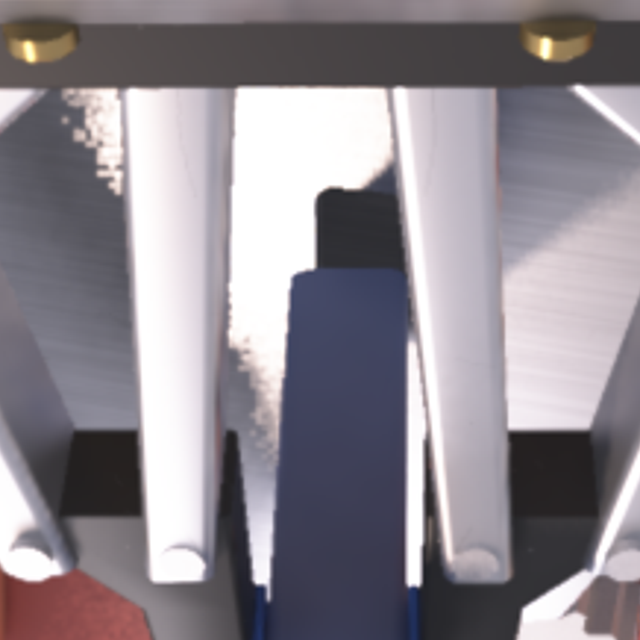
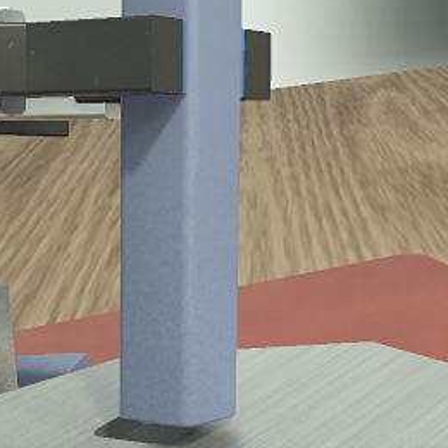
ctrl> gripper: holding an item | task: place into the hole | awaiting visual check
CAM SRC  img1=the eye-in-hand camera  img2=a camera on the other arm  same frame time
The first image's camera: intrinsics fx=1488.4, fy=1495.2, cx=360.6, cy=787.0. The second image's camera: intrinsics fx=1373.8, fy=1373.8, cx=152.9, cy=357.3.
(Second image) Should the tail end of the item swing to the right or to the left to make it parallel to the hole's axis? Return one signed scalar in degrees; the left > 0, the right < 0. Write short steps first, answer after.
Tip at (177, 416)
50 mm back along its center line: (180, 138)
If it were straight, that would be at (139, 144)
The difference has a component of 43.1 px to the right
At about 5.74 px/mm, that's 43.1 / 5.74 = 7.5 mm
Its tail end leans asin(7.5 / 50) = 9° that way, so its tip points to the left
Answer: 9

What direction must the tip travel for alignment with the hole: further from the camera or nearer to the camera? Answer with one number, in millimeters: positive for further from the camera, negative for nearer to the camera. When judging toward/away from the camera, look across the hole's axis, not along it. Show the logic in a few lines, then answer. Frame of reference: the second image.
The second image: tip at (177, 416), hole at (155, 422)
The first image: tip at (349, 315), hole at (379, 253)
Let g be the gap along the axis, d the offset away from the second image's camera, and s the offset to the right in the second image
s ≈ 4.3 mm
In the second image it looks 0.4 mm out along the axis: 0.94 g + 0.34 d = 0.4
In the first image it looks 9.3 mm out along the axis: 0.61 g - 0.65 d + 0.45 s = 9.3
Solving: g = 3.4 mm, d = -8.2 mm
Answer: 8.2

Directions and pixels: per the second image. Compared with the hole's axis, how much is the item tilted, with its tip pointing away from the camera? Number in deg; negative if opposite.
-9

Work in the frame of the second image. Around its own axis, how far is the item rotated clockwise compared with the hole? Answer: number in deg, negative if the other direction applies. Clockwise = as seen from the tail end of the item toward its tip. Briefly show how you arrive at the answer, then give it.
Across its tip, its midline runs from (143, 412) to (213, 421)
Matched to the hole, that would run from (144, 412) to (212, 421)
So it's rolled about 1° anticlockwise
Answer: -1

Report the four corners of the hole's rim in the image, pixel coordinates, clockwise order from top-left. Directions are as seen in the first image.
(312, 181), (450, 202), (442, 320), (315, 299)

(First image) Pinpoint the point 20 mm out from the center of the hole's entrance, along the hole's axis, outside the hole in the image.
(345, 346)

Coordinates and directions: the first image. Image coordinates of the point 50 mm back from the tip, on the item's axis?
(340, 585)

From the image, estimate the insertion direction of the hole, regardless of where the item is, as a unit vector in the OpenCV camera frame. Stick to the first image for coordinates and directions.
[0.23, -0.80, 0.55]

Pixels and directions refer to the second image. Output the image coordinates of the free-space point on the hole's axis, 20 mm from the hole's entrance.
(140, 321)

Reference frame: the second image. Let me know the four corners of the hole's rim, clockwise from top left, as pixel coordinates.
(85, 434), (145, 401), (223, 410), (165, 445)

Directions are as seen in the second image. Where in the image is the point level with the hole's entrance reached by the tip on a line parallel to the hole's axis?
(180, 433)

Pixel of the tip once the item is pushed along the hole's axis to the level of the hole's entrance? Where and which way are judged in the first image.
(354, 301)

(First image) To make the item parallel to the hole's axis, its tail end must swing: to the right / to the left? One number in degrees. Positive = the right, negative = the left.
-12
